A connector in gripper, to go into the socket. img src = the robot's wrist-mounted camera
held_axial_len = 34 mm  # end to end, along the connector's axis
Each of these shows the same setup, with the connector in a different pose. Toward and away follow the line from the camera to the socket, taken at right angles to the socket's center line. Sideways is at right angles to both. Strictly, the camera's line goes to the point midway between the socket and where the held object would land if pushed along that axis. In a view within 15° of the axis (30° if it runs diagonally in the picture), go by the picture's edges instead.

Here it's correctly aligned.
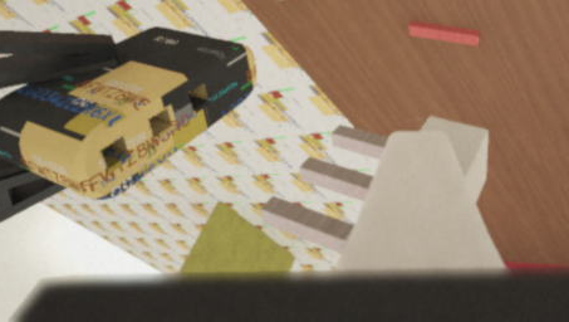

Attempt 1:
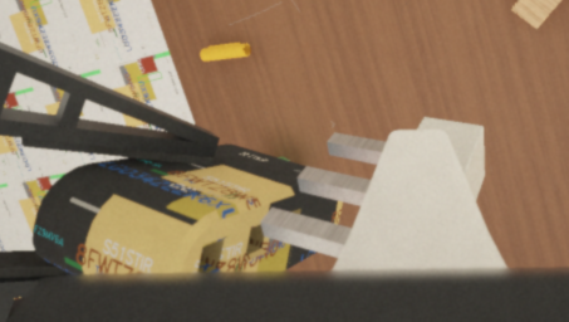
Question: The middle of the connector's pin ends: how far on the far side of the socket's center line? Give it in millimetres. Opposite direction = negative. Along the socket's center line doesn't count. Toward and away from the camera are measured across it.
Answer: 1.7
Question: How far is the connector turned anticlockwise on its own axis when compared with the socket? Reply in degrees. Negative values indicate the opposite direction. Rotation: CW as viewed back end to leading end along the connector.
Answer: 31
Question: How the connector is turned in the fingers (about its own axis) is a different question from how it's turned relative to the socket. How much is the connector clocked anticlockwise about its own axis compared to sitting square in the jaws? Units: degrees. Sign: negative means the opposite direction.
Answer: 0
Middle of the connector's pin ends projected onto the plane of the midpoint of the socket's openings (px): (290, 174)
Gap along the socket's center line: 3.4 mm
